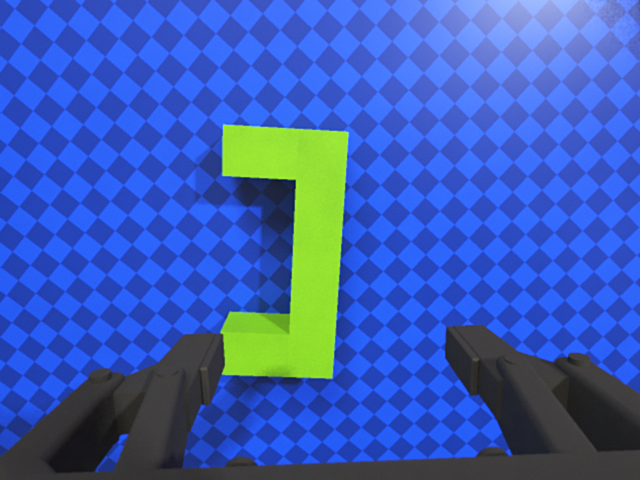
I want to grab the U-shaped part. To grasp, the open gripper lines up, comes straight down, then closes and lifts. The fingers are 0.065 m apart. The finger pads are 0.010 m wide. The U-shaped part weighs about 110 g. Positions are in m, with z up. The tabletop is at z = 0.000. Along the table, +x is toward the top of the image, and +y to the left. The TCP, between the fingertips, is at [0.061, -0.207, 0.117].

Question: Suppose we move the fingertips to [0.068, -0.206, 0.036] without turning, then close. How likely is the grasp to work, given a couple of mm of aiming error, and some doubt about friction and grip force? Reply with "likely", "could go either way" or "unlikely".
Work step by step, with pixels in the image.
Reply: Open fingertips: [253, 259] and [392, 255]
Their height above the table: 0.036 m
Way in: clear.
Between the pads: nothing. They close 0.007 m short of it.
Answer: unlikely
